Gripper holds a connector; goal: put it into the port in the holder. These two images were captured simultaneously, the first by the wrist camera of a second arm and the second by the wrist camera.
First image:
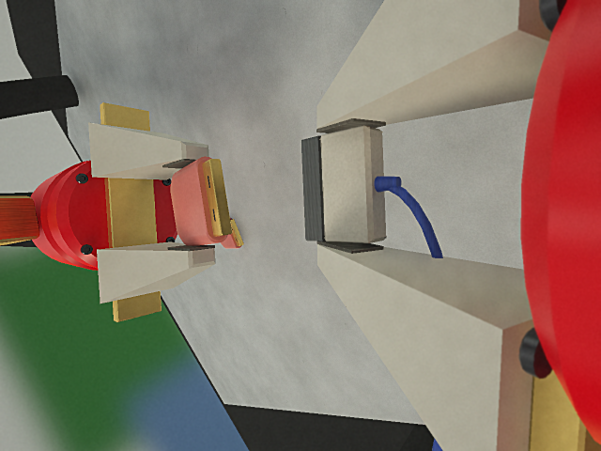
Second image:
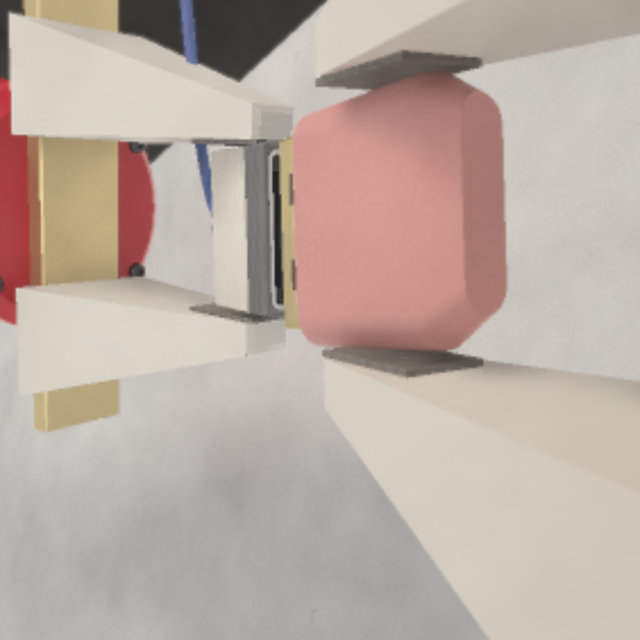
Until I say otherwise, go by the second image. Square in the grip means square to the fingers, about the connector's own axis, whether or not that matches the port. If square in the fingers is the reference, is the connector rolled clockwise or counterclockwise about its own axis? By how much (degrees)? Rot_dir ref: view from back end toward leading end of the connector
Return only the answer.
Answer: Clockwise, 4°
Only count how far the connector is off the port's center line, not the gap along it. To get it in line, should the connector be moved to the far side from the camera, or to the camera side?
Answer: To the far side from the camera, 14.9 mm.
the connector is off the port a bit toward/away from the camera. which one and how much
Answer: toward, 14.9 mm
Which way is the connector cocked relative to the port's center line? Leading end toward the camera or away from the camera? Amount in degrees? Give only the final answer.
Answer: Toward, 5°
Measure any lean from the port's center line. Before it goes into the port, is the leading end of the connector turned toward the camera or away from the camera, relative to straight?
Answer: toward
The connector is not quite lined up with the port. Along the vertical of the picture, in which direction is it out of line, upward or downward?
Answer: Downward
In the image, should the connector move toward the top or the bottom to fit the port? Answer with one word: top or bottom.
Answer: top
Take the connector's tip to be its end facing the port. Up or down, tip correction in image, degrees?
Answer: Up 6°
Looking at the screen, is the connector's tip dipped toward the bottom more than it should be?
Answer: Yes
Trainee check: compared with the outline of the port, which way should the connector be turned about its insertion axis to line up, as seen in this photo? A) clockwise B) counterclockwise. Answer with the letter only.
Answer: B
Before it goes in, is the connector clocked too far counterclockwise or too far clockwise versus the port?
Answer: clockwise
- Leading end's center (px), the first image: (221, 196)
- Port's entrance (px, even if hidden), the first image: (311, 190)
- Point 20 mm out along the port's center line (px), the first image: (270, 194)
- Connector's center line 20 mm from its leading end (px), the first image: (197, 204)
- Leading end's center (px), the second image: (293, 234)
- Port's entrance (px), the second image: (285, 230)
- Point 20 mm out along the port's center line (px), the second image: (345, 231)
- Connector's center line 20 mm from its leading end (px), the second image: (385, 219)
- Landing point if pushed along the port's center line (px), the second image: (211, 232)
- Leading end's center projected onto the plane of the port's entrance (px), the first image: (278, 190)
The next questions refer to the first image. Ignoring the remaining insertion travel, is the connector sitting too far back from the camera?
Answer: No.
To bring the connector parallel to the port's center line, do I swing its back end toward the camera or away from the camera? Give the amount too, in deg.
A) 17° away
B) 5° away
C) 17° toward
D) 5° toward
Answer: D
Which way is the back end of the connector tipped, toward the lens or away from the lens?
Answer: Away from the lens
